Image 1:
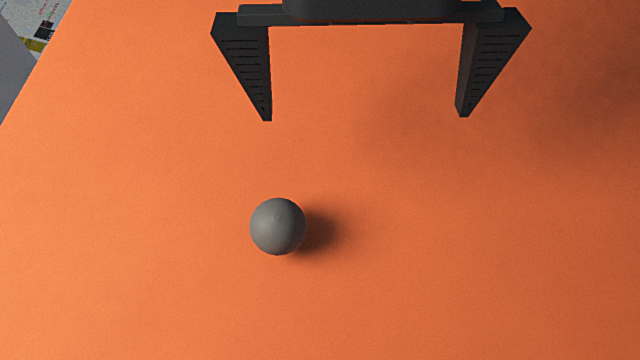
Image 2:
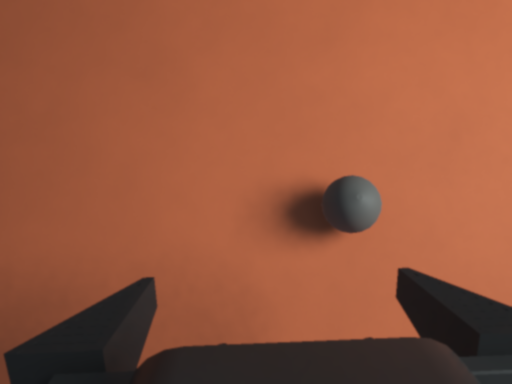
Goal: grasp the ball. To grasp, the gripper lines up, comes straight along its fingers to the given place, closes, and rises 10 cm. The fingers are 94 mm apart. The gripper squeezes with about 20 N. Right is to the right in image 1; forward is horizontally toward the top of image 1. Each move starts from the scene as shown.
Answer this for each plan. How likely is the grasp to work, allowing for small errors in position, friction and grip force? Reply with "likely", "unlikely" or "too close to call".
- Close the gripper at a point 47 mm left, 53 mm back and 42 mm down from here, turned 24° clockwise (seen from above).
likely
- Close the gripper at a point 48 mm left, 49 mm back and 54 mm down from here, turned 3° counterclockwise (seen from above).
likely
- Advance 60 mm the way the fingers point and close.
unlikely
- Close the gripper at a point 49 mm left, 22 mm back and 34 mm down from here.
unlikely
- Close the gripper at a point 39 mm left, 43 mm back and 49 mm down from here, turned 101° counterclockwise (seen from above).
likely
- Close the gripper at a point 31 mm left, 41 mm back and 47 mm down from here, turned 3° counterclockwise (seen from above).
likely
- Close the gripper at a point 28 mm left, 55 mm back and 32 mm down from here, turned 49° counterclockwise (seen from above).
unlikely
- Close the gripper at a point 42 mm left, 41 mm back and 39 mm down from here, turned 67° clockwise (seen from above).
too close to call
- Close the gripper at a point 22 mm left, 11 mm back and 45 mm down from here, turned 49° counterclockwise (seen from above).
unlikely
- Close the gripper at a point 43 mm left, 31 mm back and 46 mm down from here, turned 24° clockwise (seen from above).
unlikely
